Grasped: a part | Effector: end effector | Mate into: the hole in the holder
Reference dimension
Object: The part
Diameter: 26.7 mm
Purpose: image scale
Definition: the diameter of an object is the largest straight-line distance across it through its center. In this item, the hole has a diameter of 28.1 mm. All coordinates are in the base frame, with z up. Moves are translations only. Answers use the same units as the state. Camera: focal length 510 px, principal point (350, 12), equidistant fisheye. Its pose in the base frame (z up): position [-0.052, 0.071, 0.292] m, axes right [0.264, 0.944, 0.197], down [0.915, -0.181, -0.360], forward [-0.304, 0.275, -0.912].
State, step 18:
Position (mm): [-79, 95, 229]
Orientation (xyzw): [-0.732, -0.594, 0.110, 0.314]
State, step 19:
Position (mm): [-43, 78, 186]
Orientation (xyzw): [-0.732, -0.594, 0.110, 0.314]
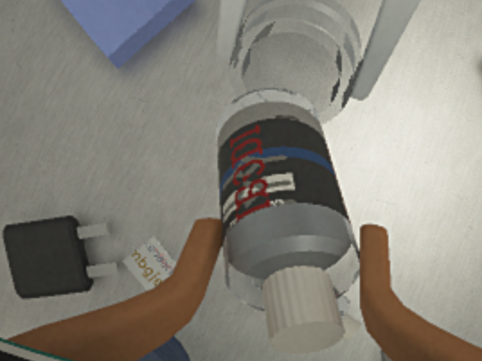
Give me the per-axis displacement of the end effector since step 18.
[36, -17, -43]
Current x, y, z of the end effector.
[-43, 78, 186]
